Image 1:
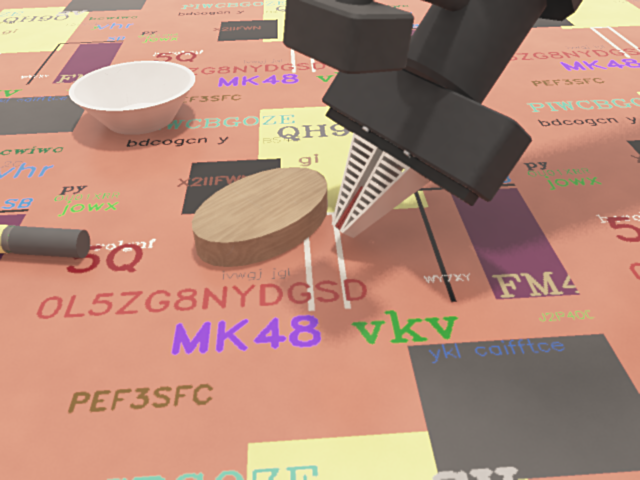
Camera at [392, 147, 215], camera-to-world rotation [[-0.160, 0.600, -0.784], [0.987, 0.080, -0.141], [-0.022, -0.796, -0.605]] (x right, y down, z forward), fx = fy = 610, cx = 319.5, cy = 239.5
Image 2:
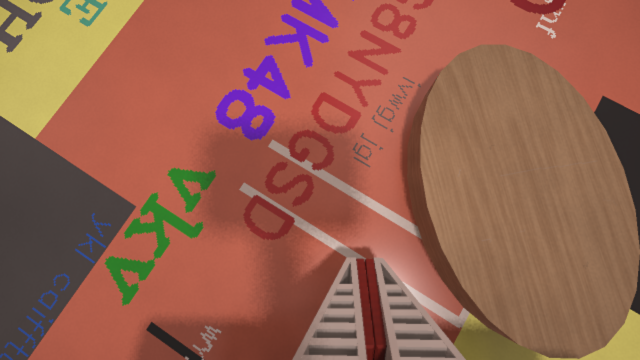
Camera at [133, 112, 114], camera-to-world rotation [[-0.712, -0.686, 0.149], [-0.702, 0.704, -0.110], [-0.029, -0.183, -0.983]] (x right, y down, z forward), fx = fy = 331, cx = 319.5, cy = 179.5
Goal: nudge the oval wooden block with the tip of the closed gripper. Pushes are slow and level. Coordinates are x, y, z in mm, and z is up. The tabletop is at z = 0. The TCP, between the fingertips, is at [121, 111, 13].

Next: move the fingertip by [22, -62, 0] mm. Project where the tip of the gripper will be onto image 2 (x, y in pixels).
[444, 80]

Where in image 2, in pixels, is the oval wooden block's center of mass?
[509, 191]

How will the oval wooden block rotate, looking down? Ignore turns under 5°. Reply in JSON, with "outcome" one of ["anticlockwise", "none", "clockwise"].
{"outcome": "clockwise"}
